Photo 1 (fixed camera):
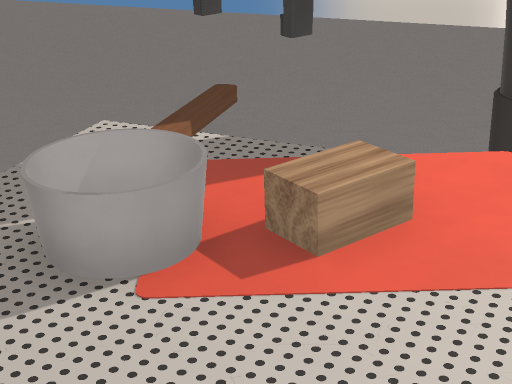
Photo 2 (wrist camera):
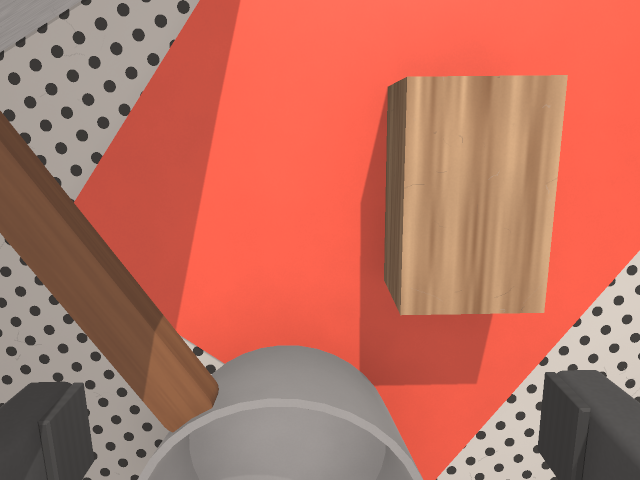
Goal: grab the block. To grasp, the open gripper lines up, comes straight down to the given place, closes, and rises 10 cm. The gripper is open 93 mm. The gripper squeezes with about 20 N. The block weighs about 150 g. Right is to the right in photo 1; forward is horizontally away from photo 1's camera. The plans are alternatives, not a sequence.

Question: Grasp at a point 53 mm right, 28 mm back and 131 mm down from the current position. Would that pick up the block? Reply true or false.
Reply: true

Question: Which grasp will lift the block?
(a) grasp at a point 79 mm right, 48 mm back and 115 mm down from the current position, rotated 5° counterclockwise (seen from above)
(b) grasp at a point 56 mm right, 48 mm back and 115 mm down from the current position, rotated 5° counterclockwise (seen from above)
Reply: (b)

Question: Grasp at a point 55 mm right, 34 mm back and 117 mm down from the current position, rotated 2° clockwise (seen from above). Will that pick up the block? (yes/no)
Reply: yes

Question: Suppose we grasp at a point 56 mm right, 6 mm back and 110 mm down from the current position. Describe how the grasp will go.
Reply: A finger hits the block on the way in.

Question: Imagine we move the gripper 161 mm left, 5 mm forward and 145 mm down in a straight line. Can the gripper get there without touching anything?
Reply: No

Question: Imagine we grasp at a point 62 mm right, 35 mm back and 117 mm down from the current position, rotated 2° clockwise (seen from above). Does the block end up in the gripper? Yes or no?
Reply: Yes

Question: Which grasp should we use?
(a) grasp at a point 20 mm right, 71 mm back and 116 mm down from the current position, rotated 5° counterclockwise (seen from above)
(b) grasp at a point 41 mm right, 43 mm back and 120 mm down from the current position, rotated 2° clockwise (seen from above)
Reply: (b)
